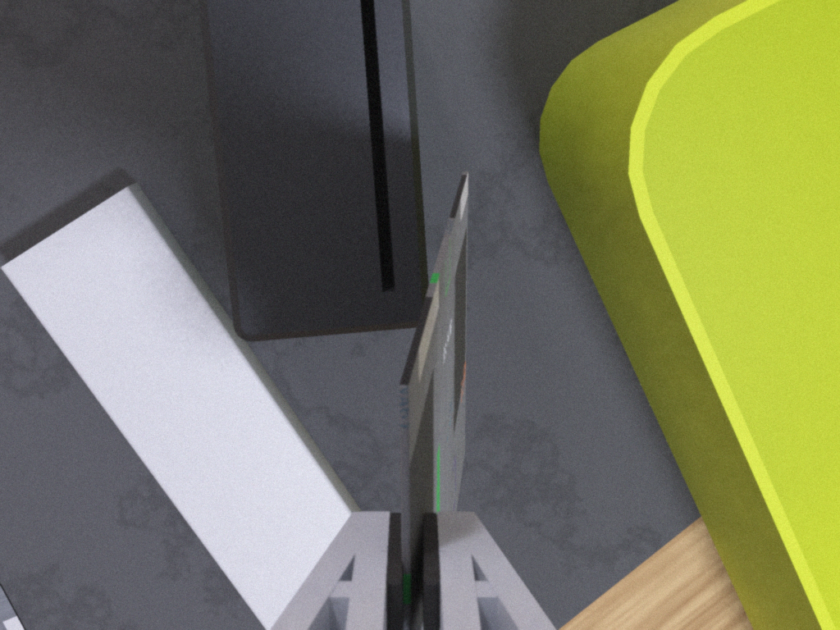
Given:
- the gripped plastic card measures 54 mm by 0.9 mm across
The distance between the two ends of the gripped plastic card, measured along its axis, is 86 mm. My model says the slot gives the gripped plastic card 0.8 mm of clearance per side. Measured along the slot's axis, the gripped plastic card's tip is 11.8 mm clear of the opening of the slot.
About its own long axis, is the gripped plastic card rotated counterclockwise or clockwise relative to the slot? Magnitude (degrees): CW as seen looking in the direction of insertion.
Clockwise, 4 degrees
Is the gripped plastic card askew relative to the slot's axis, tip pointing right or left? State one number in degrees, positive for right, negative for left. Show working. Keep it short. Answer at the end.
Tip at [464, 318]
50 mm back along its center line: [438, 453]
If it were straight, that would be at [512, 395]
The difference has a component of 71.5 px left
At about 7.38 px/mm, that's 71.5 / 7.38 = 9.7 mm
Its back end leans asin(9.7 / 50) = 11° that way, so its tip points right
Answer: 11
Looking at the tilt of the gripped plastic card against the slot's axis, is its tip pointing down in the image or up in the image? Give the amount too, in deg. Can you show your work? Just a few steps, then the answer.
Tip at [464, 318]
50 mm back along its center line: [438, 453]
If it were straight, that would be at [512, 395]
The difference has a component of 59.7 px down in the image
At about 7.12 px/mm, that's 59.7 / 7.12 = 8.4 mm
Its back end leans asin(8.4 / 50) = 10° that way, so its tip points up in the image
Answer: Up, 10 degrees
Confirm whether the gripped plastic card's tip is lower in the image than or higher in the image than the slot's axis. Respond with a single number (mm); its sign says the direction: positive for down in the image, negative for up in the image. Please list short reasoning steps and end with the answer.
Tip at [464, 318], slot at [377, 143]
Gap along the axis ≈ 11.8 mm
Pushed straight in, it lands at [456, 305]
Its miss has a component of 163.4 px down in the image
Scale that way ≈ 5.32 px/mm
Offset = 163.4 / 5.32 = 30.7 mm
Answer: 30.7
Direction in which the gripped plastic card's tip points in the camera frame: [0.11, -0.36, 0.93]
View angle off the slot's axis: 4 degrees
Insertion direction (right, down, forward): [-0.09, -0.20, 0.98]
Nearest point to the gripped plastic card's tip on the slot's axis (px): [381, 146]
